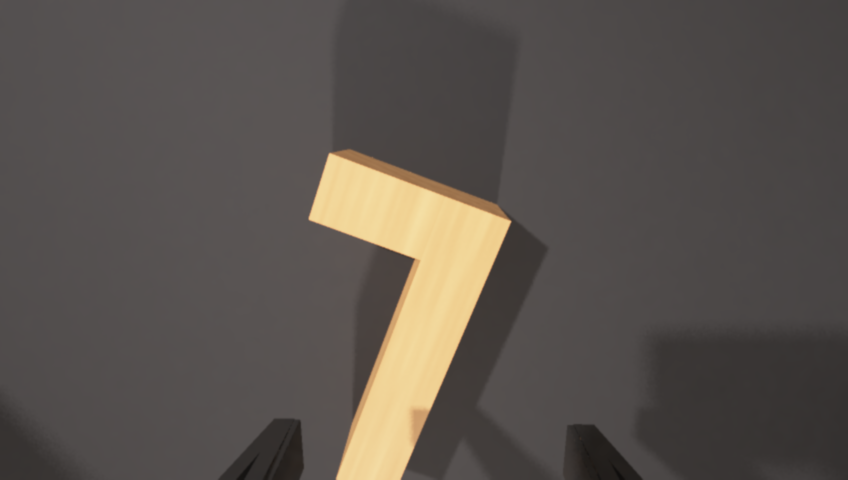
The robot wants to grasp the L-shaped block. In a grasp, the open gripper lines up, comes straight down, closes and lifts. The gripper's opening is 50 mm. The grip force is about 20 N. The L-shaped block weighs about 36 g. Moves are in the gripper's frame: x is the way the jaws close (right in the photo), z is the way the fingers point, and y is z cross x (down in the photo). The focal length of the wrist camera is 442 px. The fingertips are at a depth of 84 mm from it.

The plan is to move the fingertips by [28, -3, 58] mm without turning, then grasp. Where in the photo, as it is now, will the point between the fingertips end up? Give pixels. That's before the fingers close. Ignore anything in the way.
[523, 312]

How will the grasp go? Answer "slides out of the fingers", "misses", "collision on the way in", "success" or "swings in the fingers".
collision on the way in
